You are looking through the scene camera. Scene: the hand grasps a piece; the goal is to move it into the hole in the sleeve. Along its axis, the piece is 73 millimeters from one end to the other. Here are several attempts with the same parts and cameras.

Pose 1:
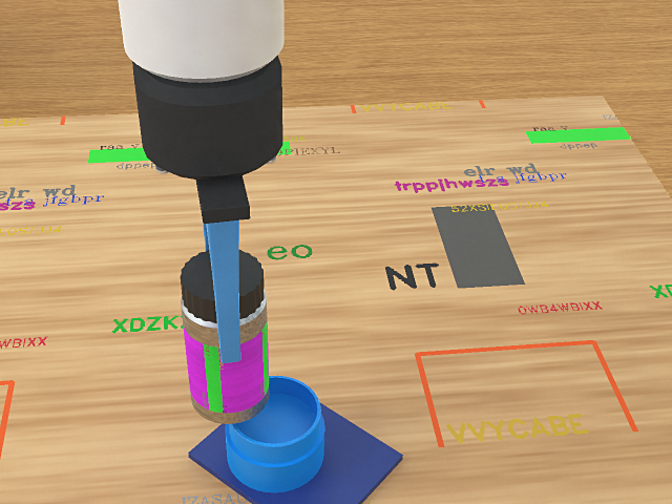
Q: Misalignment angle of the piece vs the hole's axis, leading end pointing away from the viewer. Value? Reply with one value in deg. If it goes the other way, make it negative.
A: -1
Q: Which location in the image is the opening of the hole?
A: (274, 409)
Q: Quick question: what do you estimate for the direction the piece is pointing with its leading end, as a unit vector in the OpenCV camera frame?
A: [-0.02, 0.78, 0.62]

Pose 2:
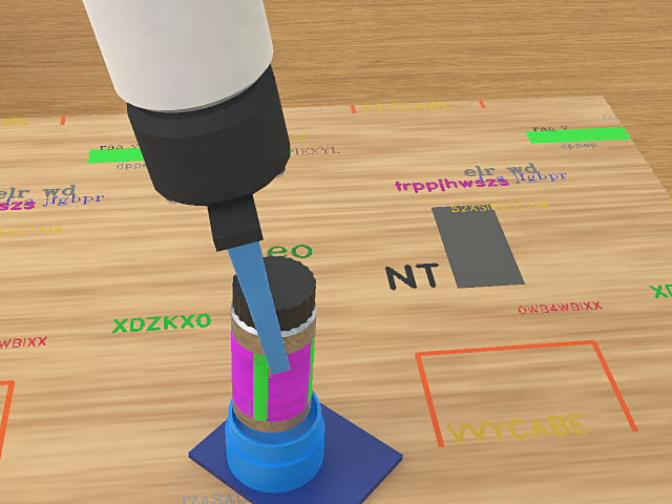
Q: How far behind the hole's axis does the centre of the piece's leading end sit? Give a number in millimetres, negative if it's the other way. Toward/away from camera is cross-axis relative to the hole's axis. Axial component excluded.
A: -4.3
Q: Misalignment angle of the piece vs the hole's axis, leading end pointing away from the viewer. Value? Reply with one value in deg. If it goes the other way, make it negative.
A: -1
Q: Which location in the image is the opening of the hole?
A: (274, 409)
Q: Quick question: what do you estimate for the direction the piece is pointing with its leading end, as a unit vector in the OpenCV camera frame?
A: [-0.06, 0.78, 0.62]

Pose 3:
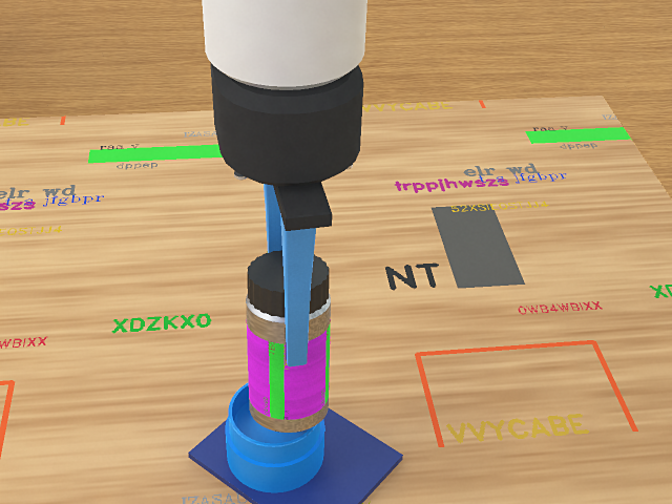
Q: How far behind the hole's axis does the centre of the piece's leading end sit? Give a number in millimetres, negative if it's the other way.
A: -7.4
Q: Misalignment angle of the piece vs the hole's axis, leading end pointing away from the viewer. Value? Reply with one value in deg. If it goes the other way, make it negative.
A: -9
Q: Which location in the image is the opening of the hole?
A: (274, 409)
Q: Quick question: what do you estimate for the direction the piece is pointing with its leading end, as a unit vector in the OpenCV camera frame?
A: [-0.02, 0.86, 0.51]

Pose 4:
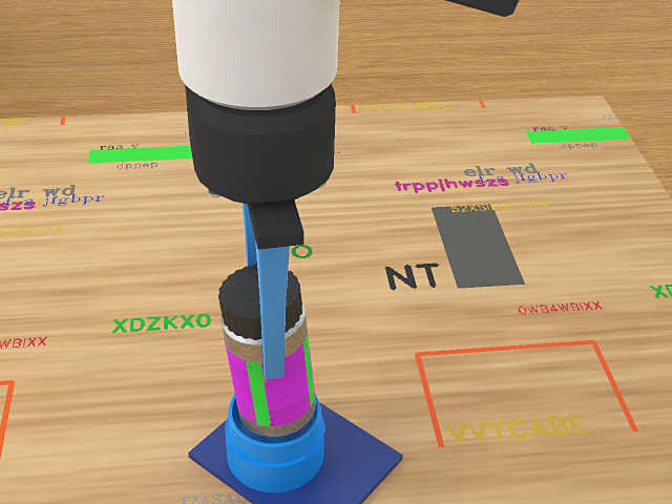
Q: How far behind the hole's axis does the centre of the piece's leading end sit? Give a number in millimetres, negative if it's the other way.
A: -1.3
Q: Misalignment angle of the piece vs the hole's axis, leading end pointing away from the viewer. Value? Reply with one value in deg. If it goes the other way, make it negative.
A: -1
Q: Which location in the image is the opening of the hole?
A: (274, 409)
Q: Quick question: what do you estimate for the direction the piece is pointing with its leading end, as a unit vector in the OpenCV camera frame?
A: [0.06, 0.77, 0.63]

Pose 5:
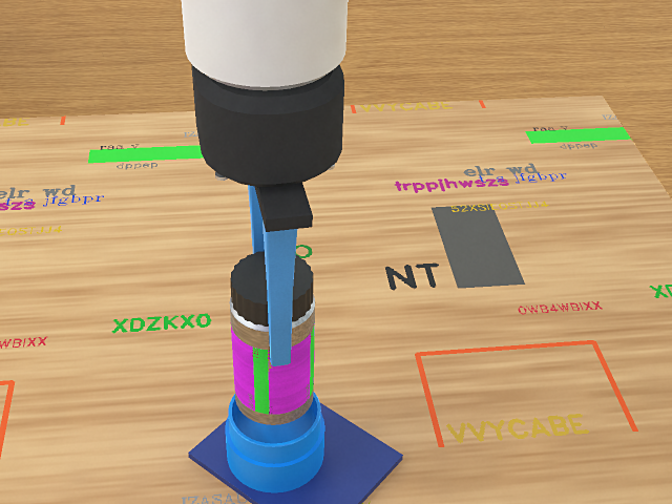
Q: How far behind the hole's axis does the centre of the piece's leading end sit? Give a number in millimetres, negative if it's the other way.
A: 0.0
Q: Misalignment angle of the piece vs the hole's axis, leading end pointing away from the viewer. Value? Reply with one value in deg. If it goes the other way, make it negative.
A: 0
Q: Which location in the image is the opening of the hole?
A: (274, 409)
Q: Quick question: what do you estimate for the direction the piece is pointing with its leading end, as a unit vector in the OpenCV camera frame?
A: [-0.03, 0.77, 0.64]
